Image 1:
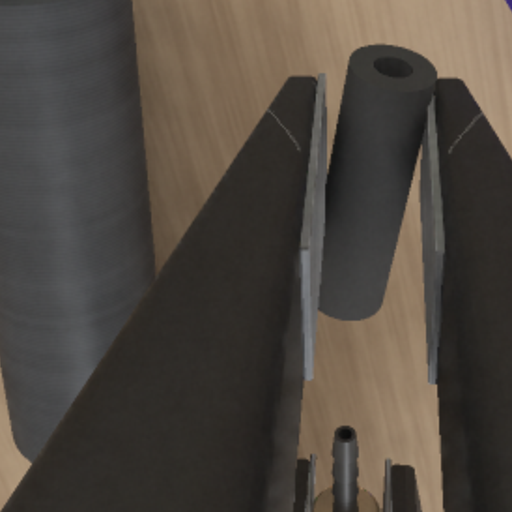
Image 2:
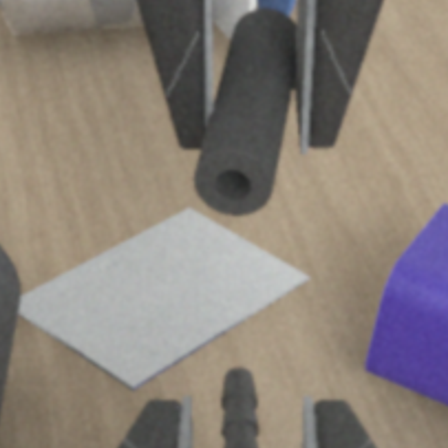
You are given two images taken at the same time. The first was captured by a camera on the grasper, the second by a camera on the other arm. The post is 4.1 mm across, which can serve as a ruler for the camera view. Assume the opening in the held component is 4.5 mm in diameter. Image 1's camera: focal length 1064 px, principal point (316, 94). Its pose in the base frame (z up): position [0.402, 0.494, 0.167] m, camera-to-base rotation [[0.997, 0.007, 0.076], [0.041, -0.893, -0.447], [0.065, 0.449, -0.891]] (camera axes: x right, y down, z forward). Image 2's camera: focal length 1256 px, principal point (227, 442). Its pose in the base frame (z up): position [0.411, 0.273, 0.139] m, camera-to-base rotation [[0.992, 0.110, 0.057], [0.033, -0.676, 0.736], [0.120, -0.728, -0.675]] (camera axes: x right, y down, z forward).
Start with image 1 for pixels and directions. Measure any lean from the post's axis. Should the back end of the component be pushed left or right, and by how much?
Left, 9°

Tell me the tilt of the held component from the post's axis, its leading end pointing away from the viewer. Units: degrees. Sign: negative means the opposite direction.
1

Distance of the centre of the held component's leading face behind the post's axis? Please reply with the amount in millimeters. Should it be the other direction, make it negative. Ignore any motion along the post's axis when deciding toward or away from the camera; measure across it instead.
-4

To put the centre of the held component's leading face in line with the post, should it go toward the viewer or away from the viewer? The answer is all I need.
Away
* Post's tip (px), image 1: (345, 434)
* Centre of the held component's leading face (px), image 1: (344, 294)
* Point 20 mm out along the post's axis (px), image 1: (345, 332)
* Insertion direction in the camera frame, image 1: [0.01, 0.86, 0.51]
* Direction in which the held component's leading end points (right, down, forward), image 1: [-0.15, 0.84, 0.53]
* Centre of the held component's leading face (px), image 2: (233, 184)
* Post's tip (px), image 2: (238, 377)
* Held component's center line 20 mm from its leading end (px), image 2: (253, 96)
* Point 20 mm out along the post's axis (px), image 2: (234, 262)
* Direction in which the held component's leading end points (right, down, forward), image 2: [-0.14, 0.73, -0.66]
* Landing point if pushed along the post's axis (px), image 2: (238, 351)
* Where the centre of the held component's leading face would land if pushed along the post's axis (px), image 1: (344, 455)
